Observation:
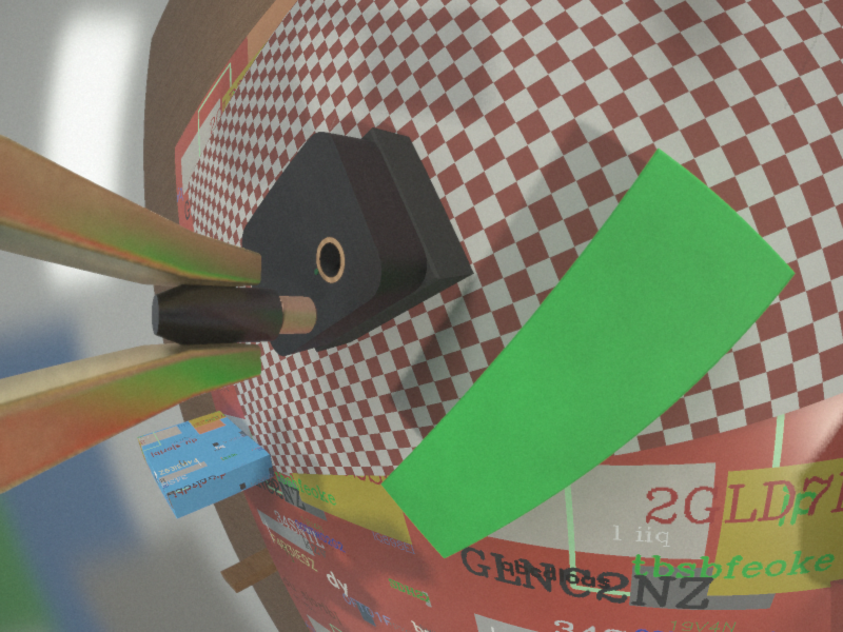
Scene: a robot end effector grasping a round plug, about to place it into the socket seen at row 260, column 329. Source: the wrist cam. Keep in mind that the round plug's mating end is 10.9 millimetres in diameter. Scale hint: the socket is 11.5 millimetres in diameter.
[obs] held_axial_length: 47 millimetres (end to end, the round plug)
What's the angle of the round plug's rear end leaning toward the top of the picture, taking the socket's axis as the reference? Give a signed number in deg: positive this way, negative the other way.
+9.9

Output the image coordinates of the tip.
x=310, y=315

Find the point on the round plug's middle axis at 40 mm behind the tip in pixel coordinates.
x=181, y=314

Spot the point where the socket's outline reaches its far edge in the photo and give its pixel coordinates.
x=319, y=262

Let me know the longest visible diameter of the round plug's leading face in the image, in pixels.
25 px

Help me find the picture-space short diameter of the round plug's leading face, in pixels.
14 px

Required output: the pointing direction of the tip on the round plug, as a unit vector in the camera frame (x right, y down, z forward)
[0.63, 0.00, 0.78]

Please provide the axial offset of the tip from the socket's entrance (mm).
11.5 mm

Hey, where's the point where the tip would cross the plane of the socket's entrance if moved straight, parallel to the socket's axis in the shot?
x=339, y=309

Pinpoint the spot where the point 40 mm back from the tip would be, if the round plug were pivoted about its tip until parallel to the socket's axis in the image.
x=183, y=342
